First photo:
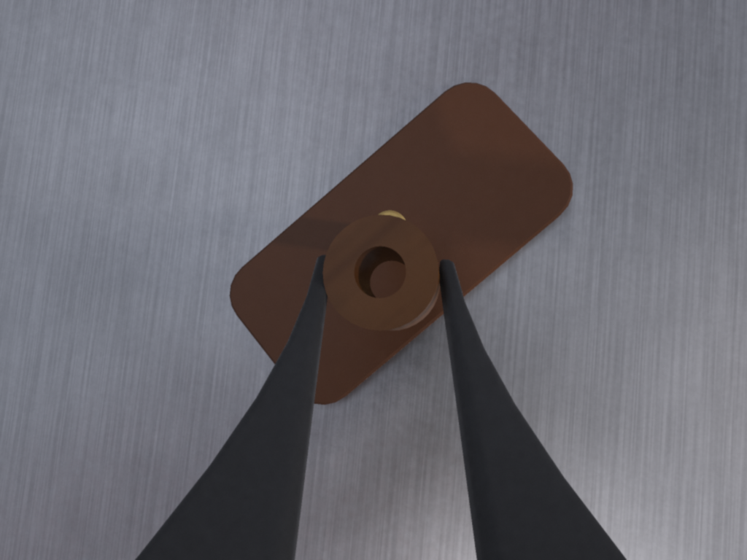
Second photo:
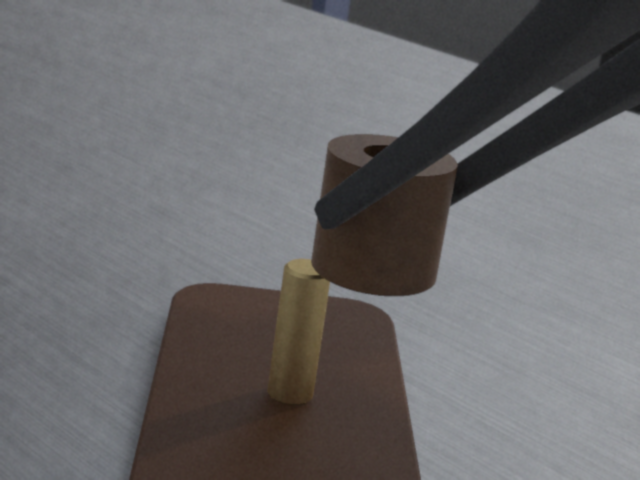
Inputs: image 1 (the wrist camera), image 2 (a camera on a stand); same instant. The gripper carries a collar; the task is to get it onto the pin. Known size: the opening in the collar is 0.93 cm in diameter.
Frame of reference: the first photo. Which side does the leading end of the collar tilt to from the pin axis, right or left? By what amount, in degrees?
0 degrees

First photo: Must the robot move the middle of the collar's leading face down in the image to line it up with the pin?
No

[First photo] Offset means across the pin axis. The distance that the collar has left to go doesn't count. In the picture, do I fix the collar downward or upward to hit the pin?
Fix it upward in the picture.
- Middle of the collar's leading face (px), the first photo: (391, 282)
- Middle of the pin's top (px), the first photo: (388, 227)
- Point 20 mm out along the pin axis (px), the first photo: (377, 207)
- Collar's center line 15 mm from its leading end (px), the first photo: (383, 275)
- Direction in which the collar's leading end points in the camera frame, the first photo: [0.14, 0.09, 0.99]
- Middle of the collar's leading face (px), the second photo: (373, 270)
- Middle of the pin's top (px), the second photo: (308, 266)
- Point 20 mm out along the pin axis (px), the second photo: (324, 154)
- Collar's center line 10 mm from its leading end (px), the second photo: (382, 213)
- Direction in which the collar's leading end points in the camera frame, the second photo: [-0.13, 0.93, 0.36]
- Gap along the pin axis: 4 mm
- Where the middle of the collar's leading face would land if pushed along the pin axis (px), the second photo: (370, 291)
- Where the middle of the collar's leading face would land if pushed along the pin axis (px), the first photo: (393, 283)
